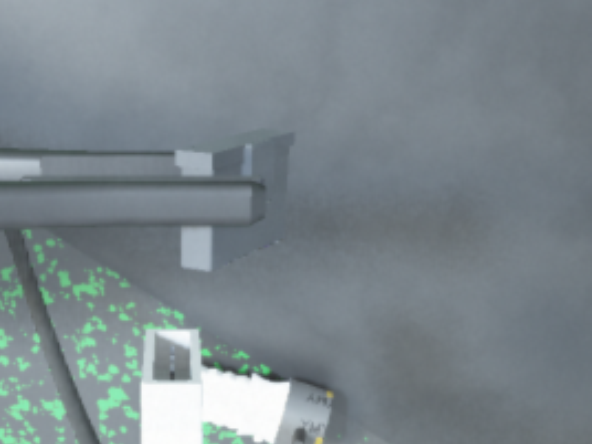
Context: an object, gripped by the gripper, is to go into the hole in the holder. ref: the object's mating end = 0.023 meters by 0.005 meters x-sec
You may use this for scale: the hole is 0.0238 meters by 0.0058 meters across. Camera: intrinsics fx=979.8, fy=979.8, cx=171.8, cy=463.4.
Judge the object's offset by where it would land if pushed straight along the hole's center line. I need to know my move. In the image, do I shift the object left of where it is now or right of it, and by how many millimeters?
Left of it, 9.2 mm
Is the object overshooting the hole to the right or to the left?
right
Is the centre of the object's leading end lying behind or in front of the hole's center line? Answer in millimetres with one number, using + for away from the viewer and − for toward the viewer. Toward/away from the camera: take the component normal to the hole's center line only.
0.7
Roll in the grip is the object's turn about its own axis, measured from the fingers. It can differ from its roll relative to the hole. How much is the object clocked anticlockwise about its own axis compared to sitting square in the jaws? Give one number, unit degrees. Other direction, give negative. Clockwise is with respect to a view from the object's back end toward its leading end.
-32
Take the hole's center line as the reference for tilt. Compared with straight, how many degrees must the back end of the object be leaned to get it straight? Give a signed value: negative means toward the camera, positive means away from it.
+2°
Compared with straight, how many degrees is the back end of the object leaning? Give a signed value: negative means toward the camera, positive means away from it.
-2°
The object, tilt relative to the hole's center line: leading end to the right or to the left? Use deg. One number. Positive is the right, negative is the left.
0
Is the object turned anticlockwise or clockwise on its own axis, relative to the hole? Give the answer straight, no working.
Clockwise
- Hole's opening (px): (172, 354)
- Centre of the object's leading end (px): (235, 252)
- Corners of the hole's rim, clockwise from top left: (154, 331), (189, 331), (192, 380), (151, 380)
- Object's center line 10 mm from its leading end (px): (237, 182)
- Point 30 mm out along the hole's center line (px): (172, 148)
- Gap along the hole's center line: 15.4 mm
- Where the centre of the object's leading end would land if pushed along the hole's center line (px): (232, 353)
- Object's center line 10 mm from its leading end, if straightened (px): (237, 182)
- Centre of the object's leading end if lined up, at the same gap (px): (172, 253)
